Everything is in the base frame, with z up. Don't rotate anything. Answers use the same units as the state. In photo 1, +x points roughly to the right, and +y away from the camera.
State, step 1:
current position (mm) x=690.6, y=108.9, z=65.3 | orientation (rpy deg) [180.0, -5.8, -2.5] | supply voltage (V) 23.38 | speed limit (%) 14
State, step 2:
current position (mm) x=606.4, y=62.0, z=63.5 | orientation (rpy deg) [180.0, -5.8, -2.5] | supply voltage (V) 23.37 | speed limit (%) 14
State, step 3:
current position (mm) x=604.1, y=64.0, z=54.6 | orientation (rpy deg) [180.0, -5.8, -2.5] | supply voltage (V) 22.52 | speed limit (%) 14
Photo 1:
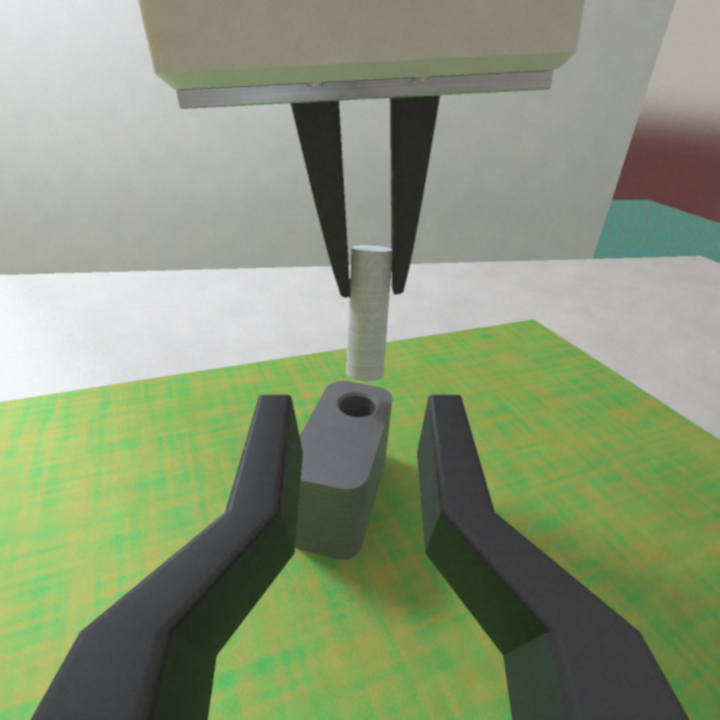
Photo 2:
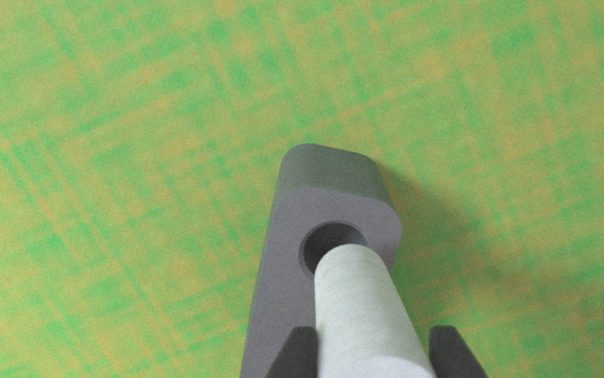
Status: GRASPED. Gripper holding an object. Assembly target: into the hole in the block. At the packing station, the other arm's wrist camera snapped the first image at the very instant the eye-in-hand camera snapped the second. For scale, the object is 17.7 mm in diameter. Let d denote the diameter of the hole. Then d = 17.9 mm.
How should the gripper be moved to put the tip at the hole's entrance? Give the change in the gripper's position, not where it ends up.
x=-2.7, y=-1.6, z=-16.5

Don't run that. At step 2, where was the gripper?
x=606.4, y=62.0, z=63.5

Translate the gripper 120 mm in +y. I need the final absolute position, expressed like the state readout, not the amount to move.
x=604.1, y=184.0, z=54.6
